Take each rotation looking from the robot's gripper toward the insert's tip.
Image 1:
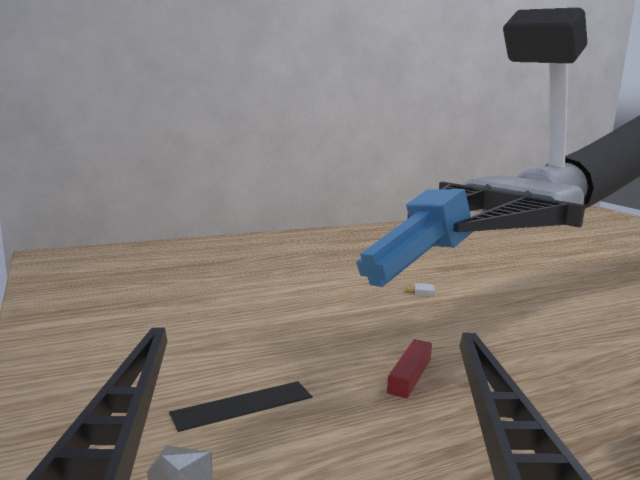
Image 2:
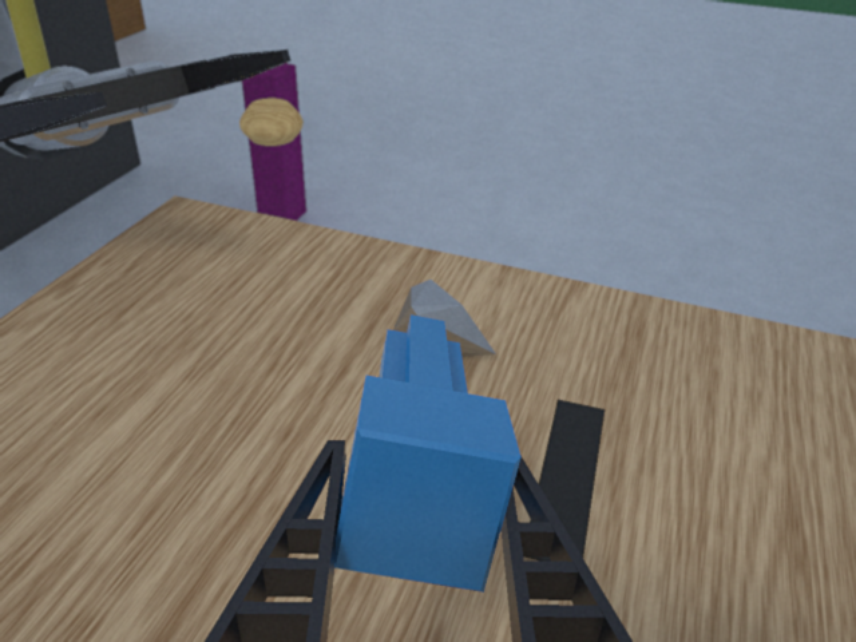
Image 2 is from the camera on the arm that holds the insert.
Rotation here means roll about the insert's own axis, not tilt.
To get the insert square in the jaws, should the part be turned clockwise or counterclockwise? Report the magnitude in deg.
counterclockwise, 10.0°
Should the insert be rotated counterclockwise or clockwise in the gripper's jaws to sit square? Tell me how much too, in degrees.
counterclockwise, 10.0°
